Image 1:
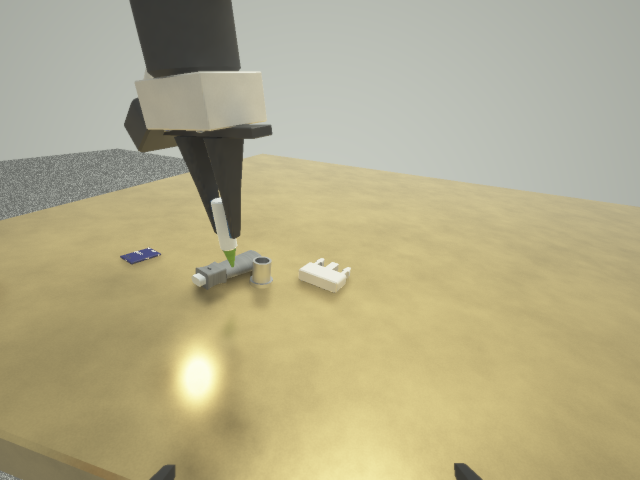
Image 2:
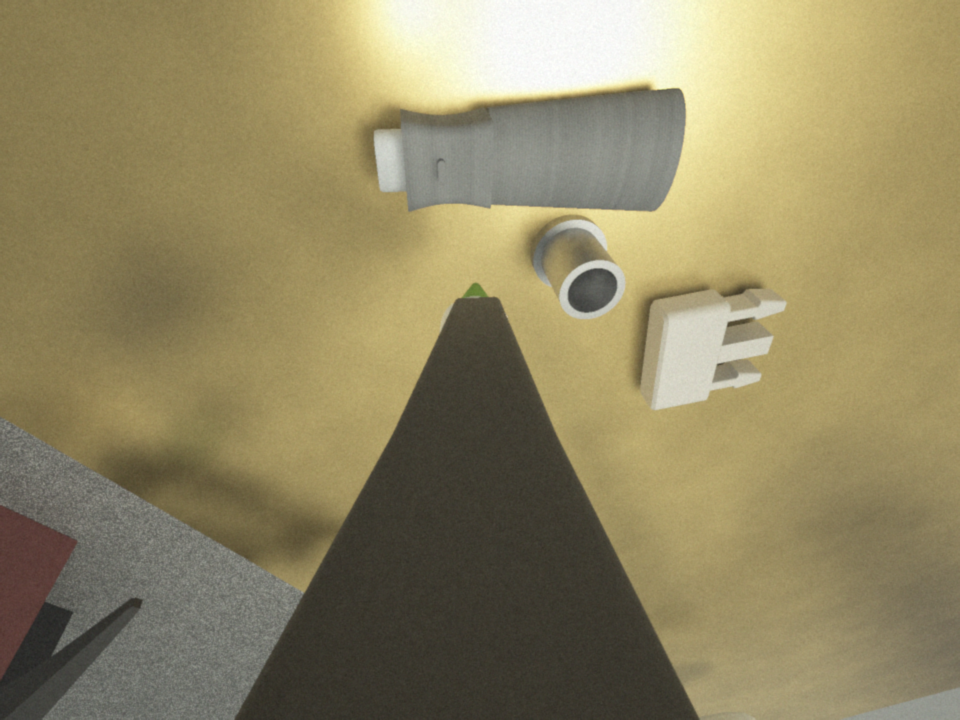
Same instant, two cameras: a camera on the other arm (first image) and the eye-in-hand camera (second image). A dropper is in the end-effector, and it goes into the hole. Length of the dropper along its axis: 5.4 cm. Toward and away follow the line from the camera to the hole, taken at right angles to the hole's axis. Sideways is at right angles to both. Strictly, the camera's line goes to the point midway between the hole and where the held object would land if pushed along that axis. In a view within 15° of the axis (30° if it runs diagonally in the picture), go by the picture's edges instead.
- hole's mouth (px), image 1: [262, 260]
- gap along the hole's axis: 1.6 mm
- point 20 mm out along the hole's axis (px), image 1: [263, 238]

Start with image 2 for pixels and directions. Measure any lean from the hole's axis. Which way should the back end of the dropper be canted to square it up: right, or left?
It should be canted right.

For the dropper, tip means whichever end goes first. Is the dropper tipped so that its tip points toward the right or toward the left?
Its tip points toward the right.
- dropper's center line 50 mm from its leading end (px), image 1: [220, 205]
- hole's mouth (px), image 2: [592, 291]
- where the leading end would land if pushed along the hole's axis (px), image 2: [474, 283]

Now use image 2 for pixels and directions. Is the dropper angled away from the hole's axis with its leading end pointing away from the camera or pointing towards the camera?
away

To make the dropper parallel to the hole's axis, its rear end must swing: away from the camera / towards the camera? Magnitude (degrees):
away, 9°
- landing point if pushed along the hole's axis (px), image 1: [232, 268]

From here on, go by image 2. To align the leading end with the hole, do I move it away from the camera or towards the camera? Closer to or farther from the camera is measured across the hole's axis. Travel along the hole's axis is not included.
away

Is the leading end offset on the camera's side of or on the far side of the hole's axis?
camera's side
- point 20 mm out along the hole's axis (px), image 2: [625, 343]
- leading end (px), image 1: [232, 266]
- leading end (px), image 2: [475, 287]
